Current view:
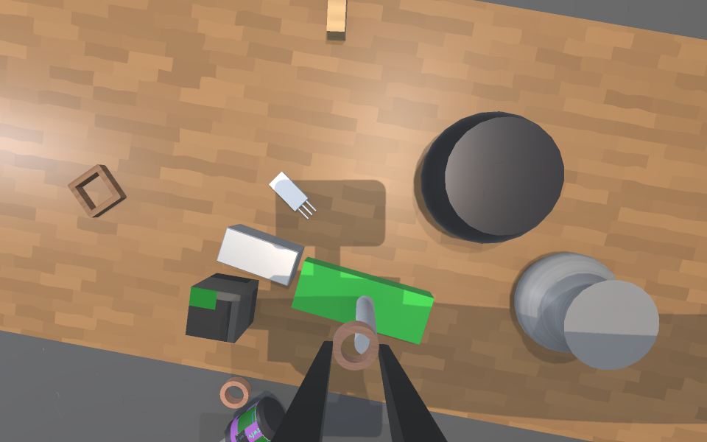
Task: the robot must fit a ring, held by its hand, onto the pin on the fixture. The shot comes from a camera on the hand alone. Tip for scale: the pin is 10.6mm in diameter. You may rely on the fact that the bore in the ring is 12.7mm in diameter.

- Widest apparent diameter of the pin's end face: 24 px
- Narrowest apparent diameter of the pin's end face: 23 px
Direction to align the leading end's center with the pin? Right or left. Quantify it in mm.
5.0 mm right
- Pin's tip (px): [366, 344]
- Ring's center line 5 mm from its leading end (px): [356, 347]
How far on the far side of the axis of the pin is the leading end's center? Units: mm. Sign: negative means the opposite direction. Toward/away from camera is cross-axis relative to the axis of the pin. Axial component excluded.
-3.8
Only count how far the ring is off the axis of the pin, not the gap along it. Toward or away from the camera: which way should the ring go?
Away from the camera
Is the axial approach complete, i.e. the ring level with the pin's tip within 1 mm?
No
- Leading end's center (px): [354, 341]
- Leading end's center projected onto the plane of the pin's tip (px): [355, 335]
